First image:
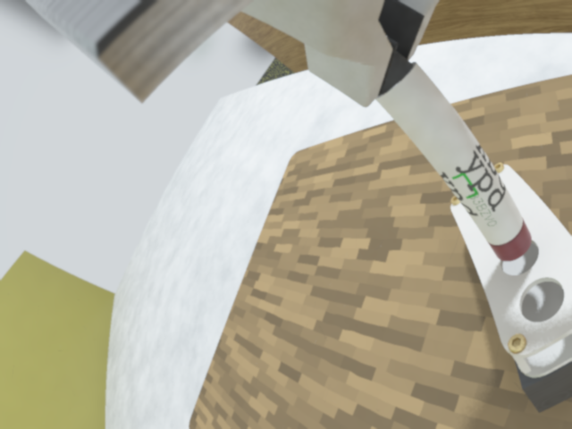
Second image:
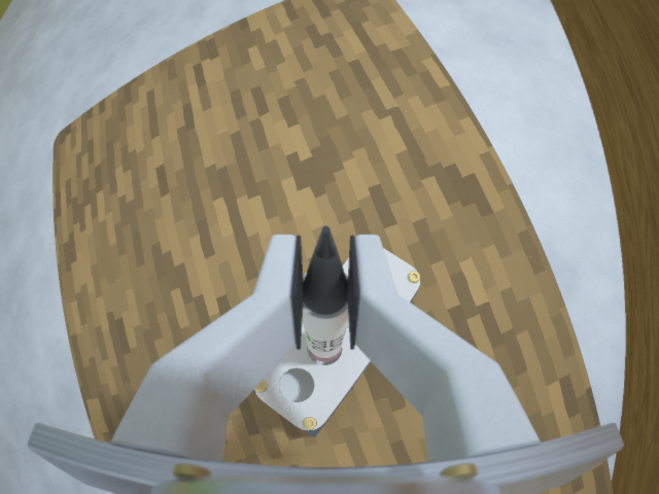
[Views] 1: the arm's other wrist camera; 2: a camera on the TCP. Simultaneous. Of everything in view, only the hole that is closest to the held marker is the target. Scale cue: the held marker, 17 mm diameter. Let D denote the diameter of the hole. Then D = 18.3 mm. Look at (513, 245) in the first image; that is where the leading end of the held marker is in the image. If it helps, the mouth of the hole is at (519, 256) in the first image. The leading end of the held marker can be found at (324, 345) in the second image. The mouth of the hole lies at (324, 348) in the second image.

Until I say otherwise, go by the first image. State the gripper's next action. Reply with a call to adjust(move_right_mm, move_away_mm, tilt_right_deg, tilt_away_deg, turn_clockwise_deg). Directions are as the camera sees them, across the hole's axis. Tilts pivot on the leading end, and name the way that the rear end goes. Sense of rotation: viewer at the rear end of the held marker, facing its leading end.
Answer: adjust(-0.1, 0.1, 0, -1, 0)
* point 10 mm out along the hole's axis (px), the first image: (511, 241)
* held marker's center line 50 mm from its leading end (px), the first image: (452, 149)
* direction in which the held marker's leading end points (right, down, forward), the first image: [0.73, 0.65, 0.22]
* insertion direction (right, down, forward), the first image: [0.73, 0.64, 0.23]
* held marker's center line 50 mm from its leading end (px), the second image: (325, 318)
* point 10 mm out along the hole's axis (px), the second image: (324, 344)
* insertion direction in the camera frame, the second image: [0.00, 0.46, 0.89]
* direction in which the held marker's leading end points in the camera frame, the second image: [0.00, 0.47, 0.88]
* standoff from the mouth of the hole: 8 mm
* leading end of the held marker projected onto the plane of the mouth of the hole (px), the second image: (324, 348)
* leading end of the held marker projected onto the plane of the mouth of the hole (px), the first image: (519, 256)
